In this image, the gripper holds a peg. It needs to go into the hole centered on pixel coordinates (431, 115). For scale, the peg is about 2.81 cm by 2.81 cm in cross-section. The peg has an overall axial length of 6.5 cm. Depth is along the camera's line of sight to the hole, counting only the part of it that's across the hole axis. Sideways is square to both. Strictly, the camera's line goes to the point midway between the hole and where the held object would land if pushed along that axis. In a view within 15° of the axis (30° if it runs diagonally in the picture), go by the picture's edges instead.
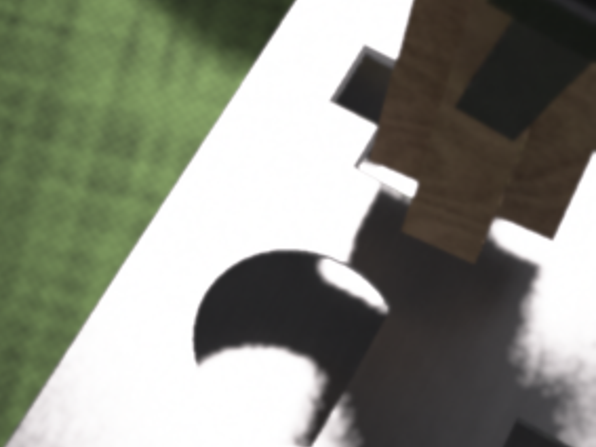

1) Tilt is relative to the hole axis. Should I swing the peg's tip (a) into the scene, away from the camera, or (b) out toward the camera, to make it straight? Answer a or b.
a
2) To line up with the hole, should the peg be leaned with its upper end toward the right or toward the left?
Its upper end should be leaned toward the right.
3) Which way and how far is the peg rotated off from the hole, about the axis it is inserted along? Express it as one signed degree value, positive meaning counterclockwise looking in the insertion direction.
+3°
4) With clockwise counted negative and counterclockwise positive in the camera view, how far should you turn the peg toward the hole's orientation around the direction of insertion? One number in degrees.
-3°
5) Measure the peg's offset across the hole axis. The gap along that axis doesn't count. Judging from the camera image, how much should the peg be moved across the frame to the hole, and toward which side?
9 mm toward the left
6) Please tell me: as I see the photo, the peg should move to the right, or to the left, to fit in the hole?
To the left
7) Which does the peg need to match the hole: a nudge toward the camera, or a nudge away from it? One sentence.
It needs a nudge away from the camera.
